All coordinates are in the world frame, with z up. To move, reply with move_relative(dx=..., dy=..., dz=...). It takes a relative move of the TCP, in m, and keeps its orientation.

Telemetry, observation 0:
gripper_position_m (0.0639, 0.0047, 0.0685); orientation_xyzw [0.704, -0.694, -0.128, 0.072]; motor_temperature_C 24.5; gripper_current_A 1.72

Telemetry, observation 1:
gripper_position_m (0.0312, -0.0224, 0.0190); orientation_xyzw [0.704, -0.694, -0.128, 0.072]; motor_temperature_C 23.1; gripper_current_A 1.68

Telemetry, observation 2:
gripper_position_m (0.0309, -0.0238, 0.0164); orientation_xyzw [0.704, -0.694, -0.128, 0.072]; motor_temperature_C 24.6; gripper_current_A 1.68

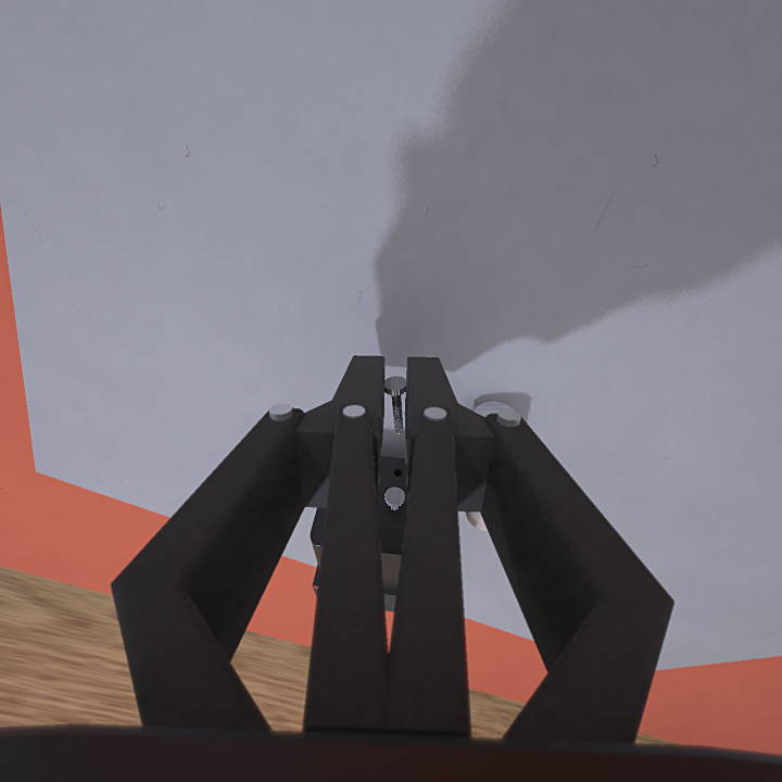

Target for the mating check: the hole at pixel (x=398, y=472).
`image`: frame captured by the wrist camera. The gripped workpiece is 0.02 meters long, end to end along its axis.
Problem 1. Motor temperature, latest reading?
24.6 C

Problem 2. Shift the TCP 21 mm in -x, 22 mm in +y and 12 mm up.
move_relative(dx=-0.0210, dy=0.0220, dz=0.0120)
